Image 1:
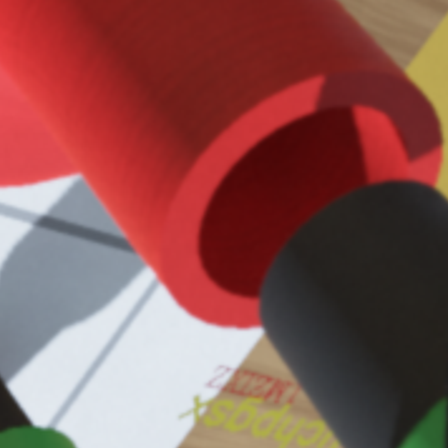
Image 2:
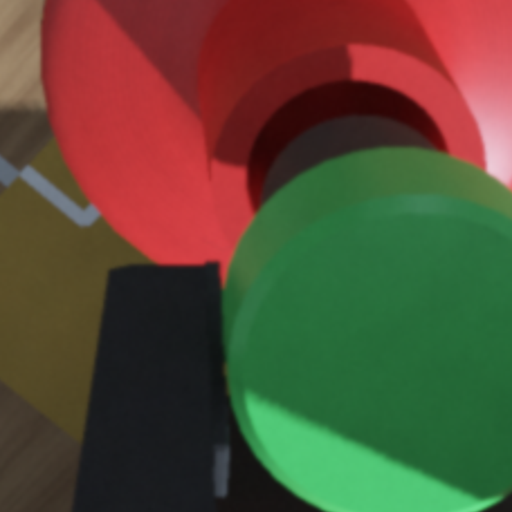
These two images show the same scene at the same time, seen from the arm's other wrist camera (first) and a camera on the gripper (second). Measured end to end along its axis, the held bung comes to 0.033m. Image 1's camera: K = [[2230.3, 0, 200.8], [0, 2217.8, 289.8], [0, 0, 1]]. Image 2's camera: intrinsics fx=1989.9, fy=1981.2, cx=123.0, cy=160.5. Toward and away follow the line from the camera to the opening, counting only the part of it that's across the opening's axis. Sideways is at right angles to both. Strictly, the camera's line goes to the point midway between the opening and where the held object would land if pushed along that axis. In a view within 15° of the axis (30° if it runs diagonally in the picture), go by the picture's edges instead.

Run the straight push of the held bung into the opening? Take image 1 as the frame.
Yes. It's lined up and straight, so guide it straight in.
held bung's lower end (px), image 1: x=358, y=270
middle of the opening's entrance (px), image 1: x=304, y=205
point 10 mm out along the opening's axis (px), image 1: x=372, y=287
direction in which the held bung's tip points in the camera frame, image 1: [-0.47, -0.62, 0.63]
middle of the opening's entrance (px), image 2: x=348, y=178
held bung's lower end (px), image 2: x=358, y=209
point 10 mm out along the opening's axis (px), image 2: x=361, y=216
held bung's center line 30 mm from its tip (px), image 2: x=405, y=351
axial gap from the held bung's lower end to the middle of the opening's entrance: 8 mm
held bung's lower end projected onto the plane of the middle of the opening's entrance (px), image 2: x=348, y=178
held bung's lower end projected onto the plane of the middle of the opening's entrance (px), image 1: x=304, y=204
